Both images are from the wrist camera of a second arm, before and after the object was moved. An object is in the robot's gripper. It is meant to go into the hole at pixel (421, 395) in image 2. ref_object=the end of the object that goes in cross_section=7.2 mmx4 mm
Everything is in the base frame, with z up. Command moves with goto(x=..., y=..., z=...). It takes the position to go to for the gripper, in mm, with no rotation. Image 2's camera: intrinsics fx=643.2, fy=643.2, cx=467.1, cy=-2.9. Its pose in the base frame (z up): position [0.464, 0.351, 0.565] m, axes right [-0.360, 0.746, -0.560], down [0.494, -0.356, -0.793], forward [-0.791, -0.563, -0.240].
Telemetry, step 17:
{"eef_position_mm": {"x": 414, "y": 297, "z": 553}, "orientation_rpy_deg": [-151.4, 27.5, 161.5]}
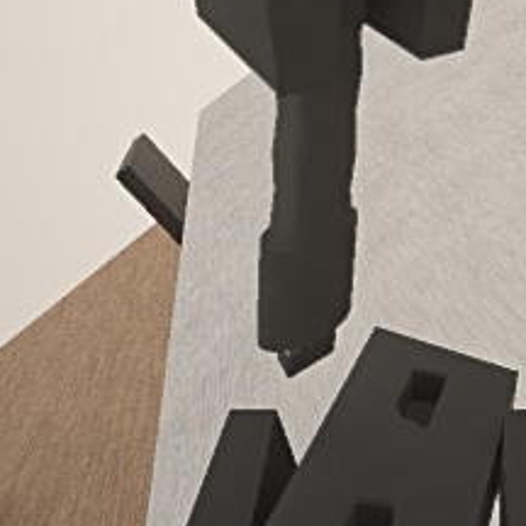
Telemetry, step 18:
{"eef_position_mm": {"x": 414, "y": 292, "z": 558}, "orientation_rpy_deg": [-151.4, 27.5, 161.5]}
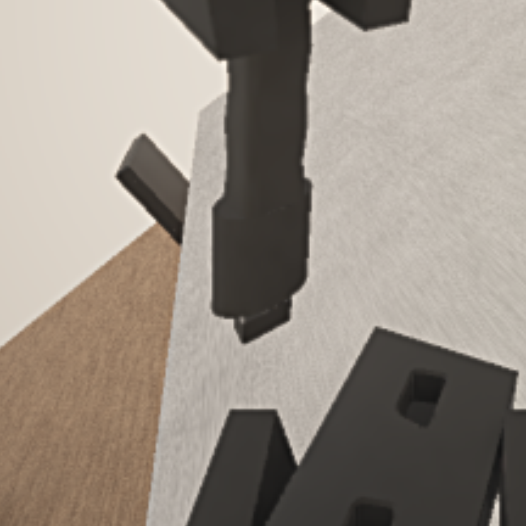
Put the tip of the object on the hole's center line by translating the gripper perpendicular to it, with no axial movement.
goto(x=411, y=309, z=544)
